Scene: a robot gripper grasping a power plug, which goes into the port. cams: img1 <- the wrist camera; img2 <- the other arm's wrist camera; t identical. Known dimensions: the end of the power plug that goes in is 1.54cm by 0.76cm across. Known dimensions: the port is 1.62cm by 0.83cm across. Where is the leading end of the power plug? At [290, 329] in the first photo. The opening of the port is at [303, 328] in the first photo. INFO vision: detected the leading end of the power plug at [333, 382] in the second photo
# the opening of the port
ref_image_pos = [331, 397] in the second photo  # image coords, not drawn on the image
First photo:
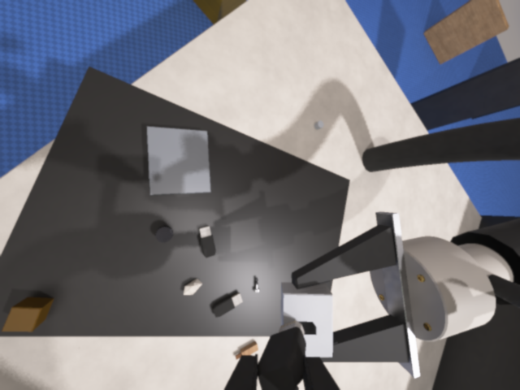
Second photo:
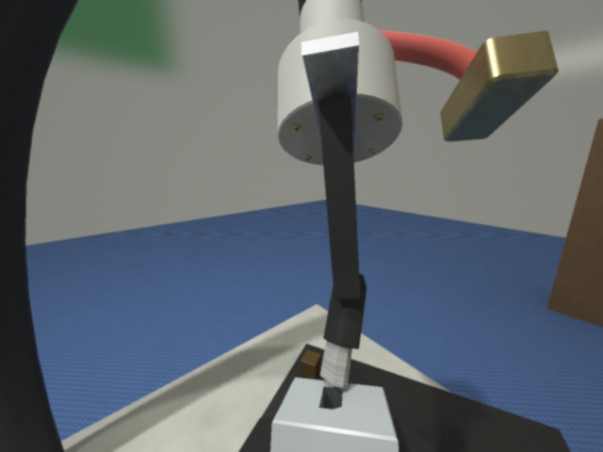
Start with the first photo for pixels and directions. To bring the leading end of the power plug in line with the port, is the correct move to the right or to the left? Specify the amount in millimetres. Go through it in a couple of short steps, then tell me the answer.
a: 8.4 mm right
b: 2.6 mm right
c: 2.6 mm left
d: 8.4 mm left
Tip at [290, 329], port at [303, 328]
Gap along the axis ≈ 1.8 mm
Pushed straight in, it lands at [290, 327]
Its miss has a component of 12.9 px to the left
Scale that way ≈ 1.54 px/mm
Offset = 12.9 / 1.54 = 8.4 mm
Answer: a
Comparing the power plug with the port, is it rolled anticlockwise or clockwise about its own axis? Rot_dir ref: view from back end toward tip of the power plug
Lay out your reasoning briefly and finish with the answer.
Across its tip, its midline runs from [279, 333] to [301, 325]
Matched to the port, that would run from [278, 327] to [303, 331]
So it's rolled about 25° anticlockwise
Answer: Anticlockwise
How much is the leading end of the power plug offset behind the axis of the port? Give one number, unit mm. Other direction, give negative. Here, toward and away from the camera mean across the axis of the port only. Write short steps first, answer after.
The first photo: tip at [290, 329], port at [303, 328]
The second photo: tip at [333, 382], port at [331, 397]
Let g be the gap along the axis, d the offset away from the first photo's camera, and s the offset to the right in the first photo
s ≈ -8.4 mm
In the first photo it looks -1.2 mm out along the axis: 0.55 g + 0.83 d + 0.04 s = -1.2
In the second photo it looks 5.3 mm out along the axis: 0.9 g - 0.07 d - 0.42 s = 5.3
Solving: g = 1.8 mm, d = -2.2 mm
Answer: -2.2
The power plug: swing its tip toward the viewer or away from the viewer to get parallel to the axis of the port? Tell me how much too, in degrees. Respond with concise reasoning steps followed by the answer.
Tip at [290, 329]
30 mm back along its center line: [283, 356]
If it were straight, that would be at [297, 369]
The difference has a component of 13.2 px toward the viewer
At about 2.09 px/mm, that's 13.2 / 2.09 = 6.3 mm
Its back end leans asin(6.3 / 30) = 12° that way, so its tip points away from the viewer
Answer: 12° toward
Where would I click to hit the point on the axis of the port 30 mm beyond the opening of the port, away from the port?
[314, 367]
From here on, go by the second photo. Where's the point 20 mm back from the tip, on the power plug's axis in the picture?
[341, 332]
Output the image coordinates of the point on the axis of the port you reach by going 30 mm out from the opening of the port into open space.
[332, 317]
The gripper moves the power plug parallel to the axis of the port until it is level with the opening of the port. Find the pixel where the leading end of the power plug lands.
[333, 386]
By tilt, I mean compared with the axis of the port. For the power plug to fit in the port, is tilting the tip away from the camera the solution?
Yes
